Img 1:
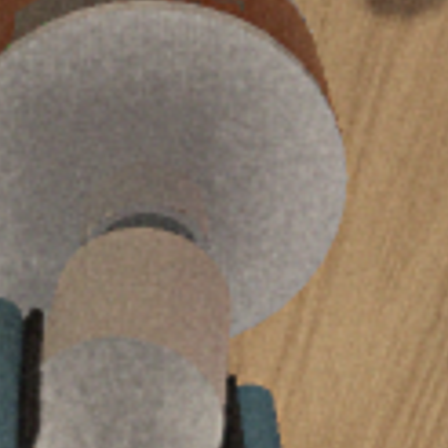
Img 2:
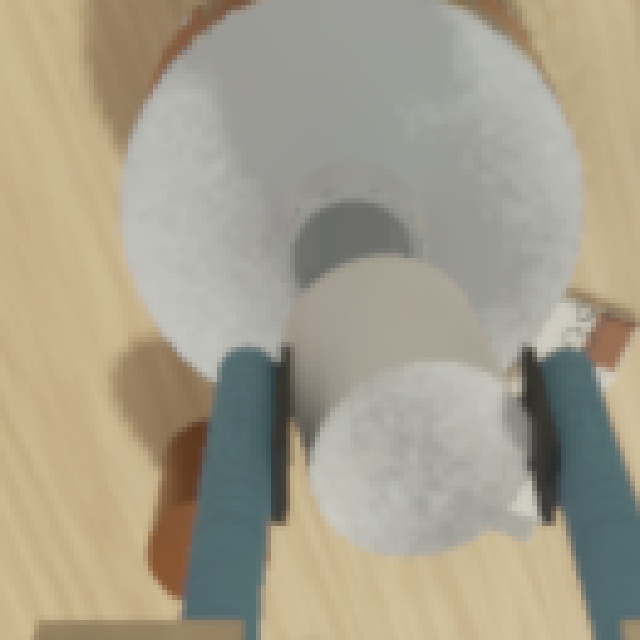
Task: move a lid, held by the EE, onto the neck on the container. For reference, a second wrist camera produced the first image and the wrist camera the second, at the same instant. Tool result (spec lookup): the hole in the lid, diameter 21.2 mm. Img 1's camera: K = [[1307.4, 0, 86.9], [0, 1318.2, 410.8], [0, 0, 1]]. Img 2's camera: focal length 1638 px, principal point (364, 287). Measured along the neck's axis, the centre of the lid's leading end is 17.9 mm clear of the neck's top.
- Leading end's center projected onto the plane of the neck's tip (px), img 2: (375, 287)
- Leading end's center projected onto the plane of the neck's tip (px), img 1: (139, 230)
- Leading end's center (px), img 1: (143, 305)
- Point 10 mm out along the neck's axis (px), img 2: (354, 289)
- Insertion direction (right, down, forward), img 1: [0.00, -0.68, 0.74]
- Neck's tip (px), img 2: (353, 258)

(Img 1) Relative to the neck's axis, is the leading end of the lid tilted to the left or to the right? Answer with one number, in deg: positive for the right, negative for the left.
7
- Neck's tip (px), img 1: (145, 257)

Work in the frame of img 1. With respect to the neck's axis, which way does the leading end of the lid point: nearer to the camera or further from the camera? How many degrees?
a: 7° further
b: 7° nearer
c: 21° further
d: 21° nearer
a

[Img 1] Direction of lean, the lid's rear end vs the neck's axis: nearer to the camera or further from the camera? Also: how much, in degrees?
7° nearer
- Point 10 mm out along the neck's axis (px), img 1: (147, 298)
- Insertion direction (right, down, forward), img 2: [-0.02, -0.40, 0.92]

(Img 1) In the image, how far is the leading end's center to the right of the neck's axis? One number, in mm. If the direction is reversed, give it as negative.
-0.7
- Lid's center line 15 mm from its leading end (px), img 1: (132, 366)

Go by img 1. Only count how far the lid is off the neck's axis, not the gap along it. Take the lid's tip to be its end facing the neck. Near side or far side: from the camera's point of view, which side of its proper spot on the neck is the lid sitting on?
Near side
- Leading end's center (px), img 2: (378, 346)

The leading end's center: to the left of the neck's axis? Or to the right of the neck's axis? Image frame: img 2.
Right

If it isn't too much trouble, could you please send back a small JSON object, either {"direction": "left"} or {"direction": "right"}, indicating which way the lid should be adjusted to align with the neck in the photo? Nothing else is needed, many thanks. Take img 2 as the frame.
{"direction": "left"}
